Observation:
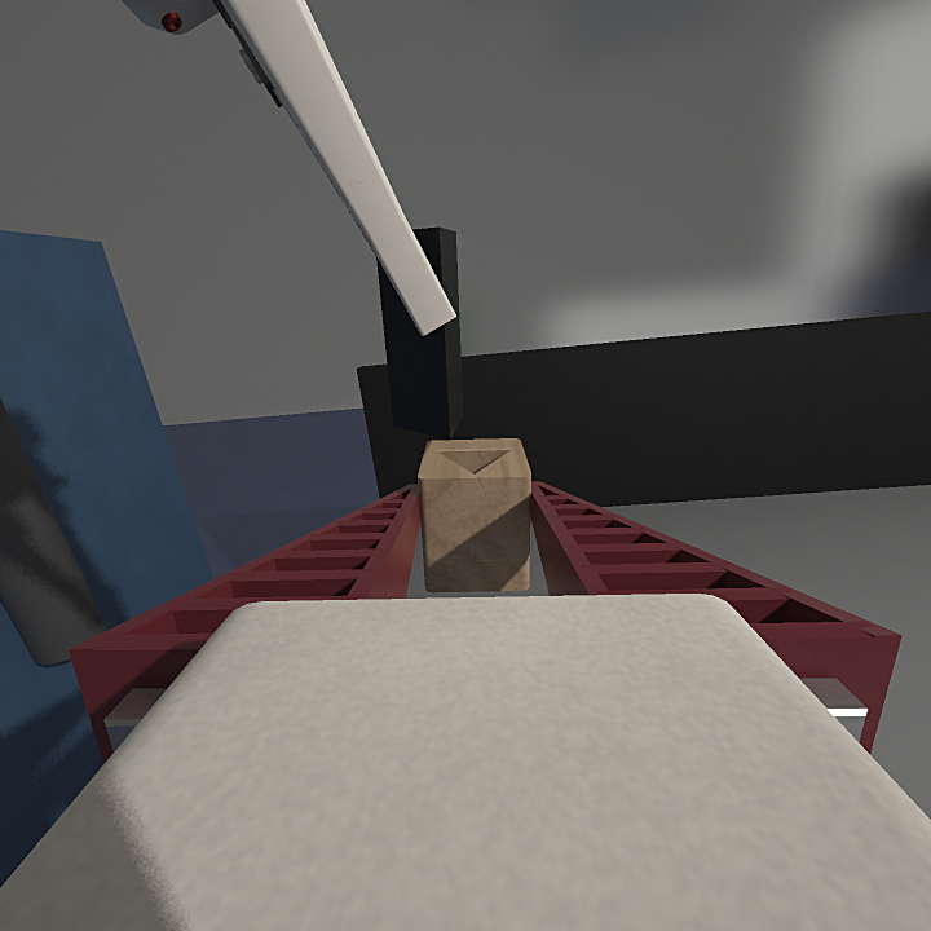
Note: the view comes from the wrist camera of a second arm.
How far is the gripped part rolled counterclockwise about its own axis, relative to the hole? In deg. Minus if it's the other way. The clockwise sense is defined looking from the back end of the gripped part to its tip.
21

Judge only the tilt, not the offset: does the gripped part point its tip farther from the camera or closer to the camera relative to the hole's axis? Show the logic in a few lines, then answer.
If it were straight, the gripped part would be seen about 74° from end-on
It's seen about 72° from end-on
Its back end leans 74 - 72 = 2° closer to the camera, so its tip points farther from the camera
Answer: farther

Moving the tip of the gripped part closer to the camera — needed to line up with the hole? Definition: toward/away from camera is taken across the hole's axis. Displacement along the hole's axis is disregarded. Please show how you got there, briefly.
Tip at [435, 426], hole at [474, 456]
Gap along the axis ≈ 9.1 mm
Pushed straight in, it lands at [437, 452]
Its miss has a component of 5.3 px farther from the camera
Scale that way ≈ 0.97 px/mm
Offset = 5.3 / 0.97 = 5.5 mm
Answer: yes
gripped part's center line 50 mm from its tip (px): [425, 263]
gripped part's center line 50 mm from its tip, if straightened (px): [427, 264]
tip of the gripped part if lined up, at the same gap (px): [473, 430]
